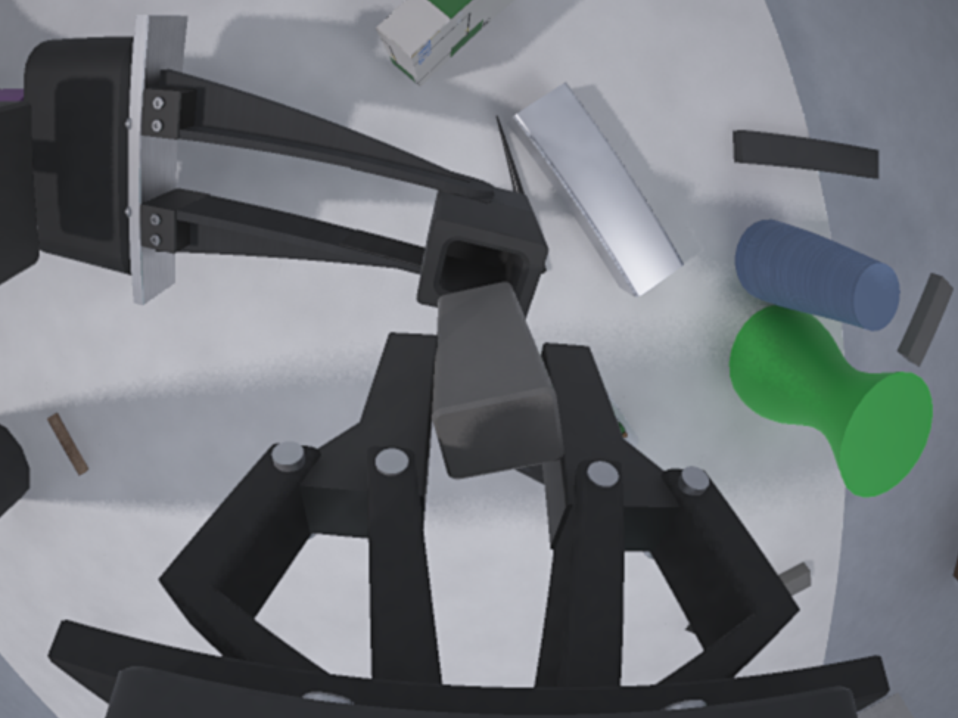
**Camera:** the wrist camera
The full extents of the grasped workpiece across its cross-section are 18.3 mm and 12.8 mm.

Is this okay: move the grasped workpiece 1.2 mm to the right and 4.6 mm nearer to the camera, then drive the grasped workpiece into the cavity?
No. Swing the grasped workpiece's rear end 2° to the left and 9° further from the camera, pivoting on its tip. Twist it 27° clockwise, as seen from its rear end. Then make that move, and slide it straight in.
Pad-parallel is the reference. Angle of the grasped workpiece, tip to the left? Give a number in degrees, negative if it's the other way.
1
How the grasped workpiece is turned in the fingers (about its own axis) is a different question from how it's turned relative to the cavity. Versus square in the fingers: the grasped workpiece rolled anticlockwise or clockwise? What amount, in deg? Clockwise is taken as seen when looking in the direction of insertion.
anticlockwise, 17°
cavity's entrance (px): (481,274)
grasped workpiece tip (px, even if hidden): (479,312)
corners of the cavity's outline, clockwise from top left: (449,240), (526,258), (510,308), (437,291)
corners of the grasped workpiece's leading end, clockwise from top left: (440,298), (508,283), (516,326), (450,340)
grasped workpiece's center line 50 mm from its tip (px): (495,405)
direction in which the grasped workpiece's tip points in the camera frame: [0.07, -0.46, 0.88]
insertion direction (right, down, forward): [0.09, -0.60, 0.80]
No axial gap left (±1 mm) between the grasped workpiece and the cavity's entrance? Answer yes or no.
no
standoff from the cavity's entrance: 12.6 mm
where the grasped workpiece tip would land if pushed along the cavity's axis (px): (477,291)
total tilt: 9°
